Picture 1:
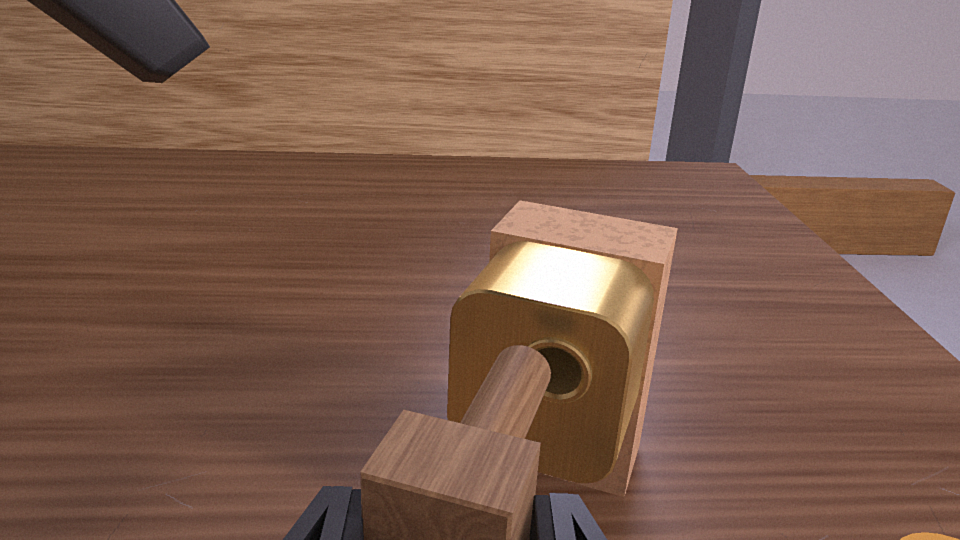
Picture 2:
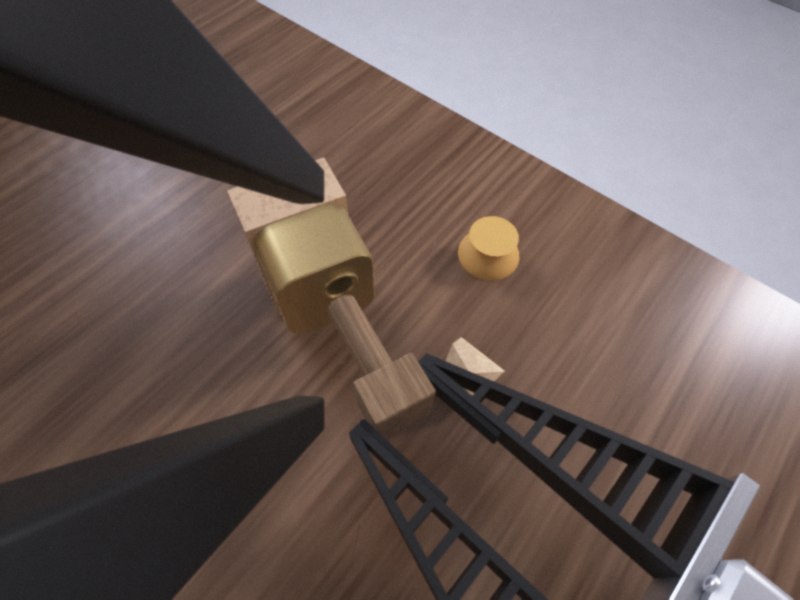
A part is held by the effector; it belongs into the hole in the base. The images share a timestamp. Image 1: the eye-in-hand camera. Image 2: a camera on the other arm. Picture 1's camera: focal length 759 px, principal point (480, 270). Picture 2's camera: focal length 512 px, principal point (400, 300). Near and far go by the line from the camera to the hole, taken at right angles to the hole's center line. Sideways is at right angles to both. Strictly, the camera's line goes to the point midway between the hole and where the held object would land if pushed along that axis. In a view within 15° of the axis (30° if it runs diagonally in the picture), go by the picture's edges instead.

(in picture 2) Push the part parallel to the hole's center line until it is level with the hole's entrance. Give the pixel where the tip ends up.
(329, 282)
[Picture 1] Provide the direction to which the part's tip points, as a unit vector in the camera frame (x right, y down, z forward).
[0.31, -0.41, 0.86]
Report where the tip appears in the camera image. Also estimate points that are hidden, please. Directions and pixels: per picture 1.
(523, 368)
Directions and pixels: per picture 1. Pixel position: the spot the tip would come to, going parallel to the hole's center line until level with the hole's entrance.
(538, 343)
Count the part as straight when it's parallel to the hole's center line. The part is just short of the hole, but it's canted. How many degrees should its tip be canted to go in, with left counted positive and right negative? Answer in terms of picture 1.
-2°
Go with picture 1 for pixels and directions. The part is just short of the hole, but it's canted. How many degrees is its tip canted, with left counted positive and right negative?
+2°
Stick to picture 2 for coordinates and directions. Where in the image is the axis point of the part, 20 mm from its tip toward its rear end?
(365, 348)
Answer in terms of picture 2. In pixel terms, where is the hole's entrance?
(340, 287)
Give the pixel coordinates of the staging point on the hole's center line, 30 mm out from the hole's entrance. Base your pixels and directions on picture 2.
(373, 351)
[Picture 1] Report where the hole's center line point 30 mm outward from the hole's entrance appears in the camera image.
(506, 464)
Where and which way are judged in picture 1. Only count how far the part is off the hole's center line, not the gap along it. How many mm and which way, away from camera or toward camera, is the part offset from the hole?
5 mm toward the camera.
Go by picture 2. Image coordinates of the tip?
(340, 303)
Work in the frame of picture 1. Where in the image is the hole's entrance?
(554, 373)
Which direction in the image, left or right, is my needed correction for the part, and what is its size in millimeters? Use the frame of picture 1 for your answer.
Right, 6 mm
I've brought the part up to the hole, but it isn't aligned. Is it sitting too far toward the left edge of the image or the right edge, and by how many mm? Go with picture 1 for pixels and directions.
The left edge, 6 mm
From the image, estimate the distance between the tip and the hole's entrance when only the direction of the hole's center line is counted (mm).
10
